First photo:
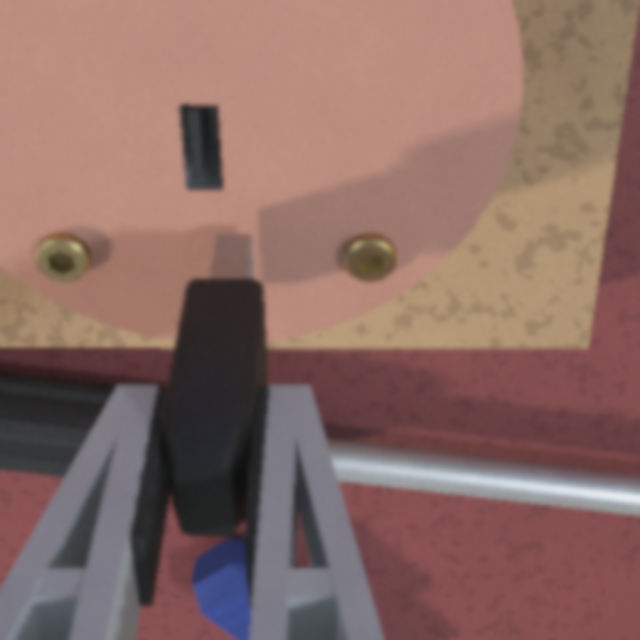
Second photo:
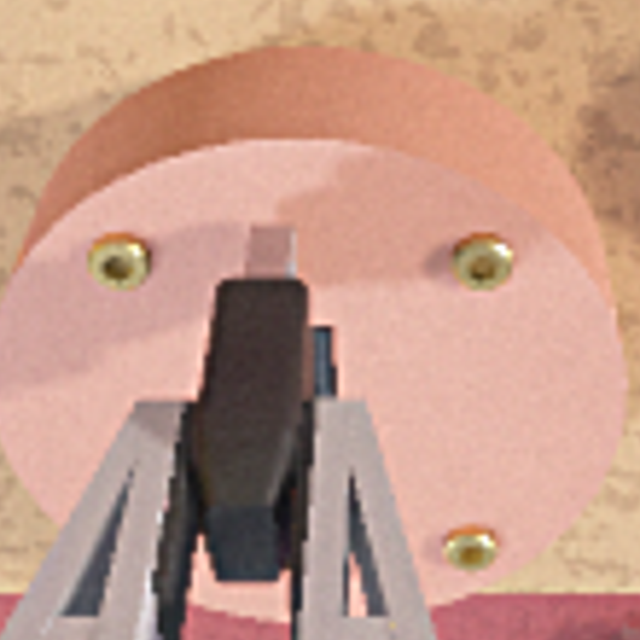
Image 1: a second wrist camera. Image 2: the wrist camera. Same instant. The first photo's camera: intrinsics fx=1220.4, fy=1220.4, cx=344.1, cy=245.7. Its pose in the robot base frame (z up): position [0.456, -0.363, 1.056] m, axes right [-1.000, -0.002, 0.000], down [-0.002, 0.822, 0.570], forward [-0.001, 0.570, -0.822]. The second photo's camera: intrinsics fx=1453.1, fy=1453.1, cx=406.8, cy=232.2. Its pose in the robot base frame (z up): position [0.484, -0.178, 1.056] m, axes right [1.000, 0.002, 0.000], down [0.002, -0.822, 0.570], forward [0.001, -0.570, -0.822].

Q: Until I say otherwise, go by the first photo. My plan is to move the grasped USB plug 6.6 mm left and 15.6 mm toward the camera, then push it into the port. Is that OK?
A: Yes. It's already straight, so go ahead.
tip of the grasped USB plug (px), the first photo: (236, 271)
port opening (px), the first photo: (201, 148)
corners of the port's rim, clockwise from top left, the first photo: (178, 103), (218, 104), (224, 191), (185, 191)
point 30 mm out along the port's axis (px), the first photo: (173, 295)
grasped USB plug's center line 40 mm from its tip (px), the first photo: (204, 501)
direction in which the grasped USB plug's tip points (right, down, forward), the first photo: [0.01, -0.57, 0.82]
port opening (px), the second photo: (315, 367)
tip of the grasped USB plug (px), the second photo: (275, 268)
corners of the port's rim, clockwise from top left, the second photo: (292, 326), (334, 326), (337, 407), (296, 407)
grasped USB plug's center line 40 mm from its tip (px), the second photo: (243, 544)
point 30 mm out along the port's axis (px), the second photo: (299, 562)
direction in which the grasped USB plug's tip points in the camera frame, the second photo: [-0.01, -0.57, 0.82]
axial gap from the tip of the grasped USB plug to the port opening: 3.0 mm
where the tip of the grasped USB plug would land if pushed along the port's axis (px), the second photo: (277, 252)
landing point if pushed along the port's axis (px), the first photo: (237, 258)
